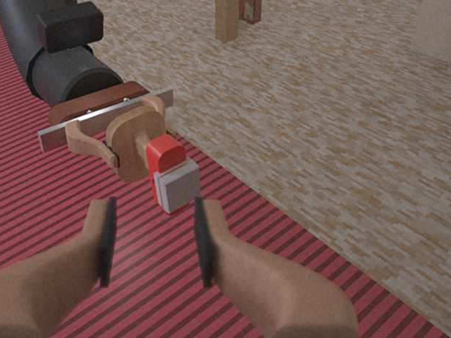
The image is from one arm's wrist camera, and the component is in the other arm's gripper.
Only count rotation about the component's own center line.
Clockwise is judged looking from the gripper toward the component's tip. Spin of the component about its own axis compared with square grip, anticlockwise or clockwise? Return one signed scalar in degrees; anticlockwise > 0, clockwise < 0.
-5

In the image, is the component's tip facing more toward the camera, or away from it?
toward
